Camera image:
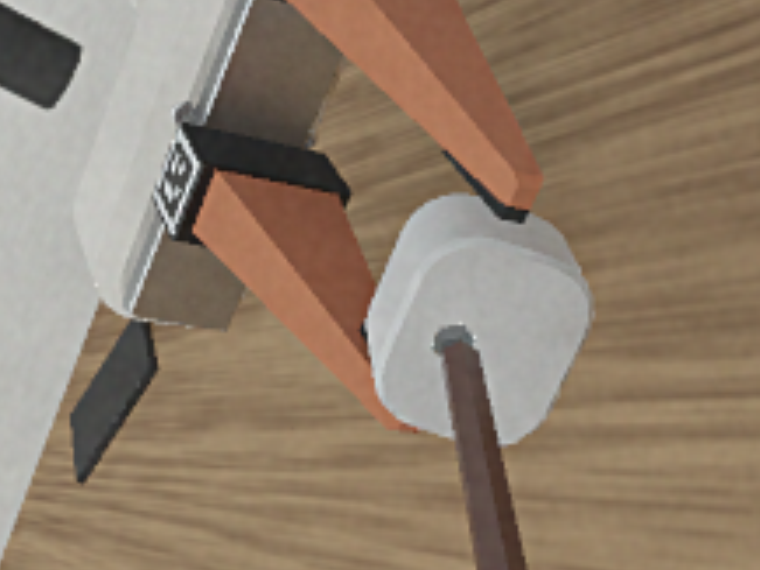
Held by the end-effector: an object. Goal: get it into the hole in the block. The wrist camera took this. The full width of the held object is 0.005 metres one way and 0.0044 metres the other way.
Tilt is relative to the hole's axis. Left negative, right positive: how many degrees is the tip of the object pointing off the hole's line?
2°
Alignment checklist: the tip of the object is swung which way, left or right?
right
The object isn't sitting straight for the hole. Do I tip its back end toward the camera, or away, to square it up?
Toward
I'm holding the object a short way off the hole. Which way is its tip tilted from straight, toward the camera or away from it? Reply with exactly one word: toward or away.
toward
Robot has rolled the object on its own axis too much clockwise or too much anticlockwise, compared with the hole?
anticlockwise
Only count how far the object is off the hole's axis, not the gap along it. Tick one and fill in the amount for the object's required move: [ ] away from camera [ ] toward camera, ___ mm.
Away from camera, 3.8 mm
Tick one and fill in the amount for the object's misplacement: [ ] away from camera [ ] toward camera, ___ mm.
Toward camera, 3.8 mm
